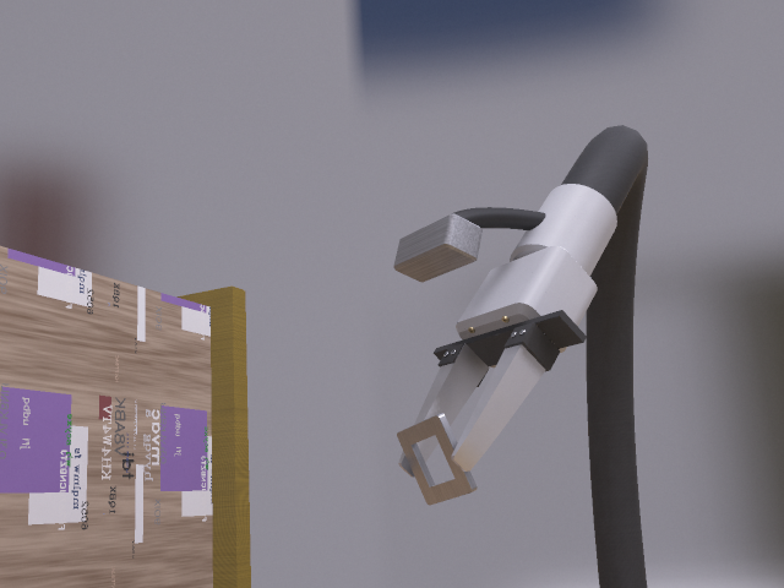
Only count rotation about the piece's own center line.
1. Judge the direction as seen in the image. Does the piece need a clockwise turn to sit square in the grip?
yes
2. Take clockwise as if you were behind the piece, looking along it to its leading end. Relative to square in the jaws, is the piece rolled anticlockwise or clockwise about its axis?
clockwise
